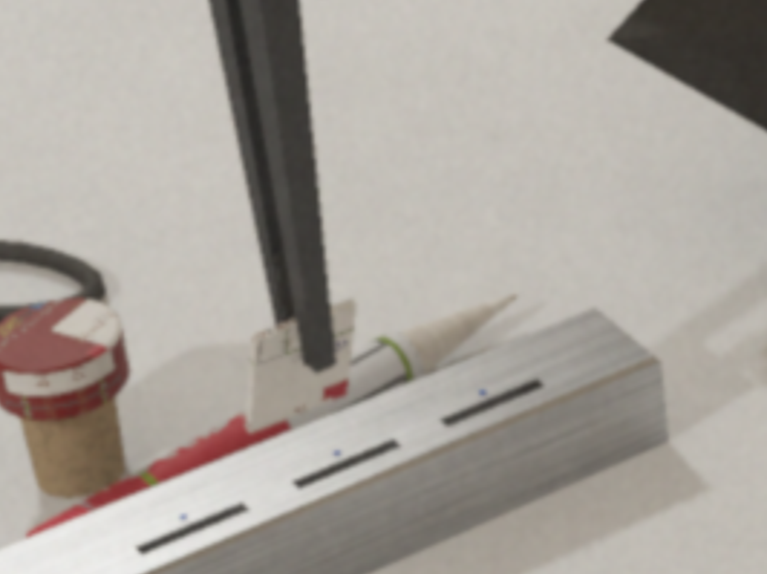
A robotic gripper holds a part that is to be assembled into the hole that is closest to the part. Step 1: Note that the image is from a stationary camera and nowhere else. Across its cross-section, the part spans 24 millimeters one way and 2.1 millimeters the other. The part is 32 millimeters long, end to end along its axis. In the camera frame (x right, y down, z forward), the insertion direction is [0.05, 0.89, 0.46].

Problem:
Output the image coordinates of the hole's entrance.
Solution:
(346, 463)

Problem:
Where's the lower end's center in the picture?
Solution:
(296, 411)

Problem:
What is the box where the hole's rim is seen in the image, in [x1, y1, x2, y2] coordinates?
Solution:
[290, 437, 402, 490]

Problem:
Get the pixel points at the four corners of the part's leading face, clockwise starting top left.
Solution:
(245, 426), (342, 389), (347, 395), (249, 433)

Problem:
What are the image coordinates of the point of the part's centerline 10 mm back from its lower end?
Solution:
(299, 382)

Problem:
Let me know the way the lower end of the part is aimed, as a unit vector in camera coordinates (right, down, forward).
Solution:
[-0.18, 0.71, 0.68]

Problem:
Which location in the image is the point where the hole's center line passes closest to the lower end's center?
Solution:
(336, 395)

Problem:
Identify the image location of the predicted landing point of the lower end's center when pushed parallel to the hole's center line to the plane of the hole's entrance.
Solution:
(308, 479)

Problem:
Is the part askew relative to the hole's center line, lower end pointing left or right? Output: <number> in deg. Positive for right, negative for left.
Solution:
-8.7

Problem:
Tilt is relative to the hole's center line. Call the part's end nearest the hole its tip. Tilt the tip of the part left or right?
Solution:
Right

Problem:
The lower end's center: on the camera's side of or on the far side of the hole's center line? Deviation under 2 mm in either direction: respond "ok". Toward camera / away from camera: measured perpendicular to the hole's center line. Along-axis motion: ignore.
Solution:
camera's side

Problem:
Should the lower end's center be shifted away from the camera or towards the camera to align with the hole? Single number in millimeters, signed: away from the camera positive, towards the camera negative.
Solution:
3.5

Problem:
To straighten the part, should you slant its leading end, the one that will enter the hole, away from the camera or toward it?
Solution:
toward
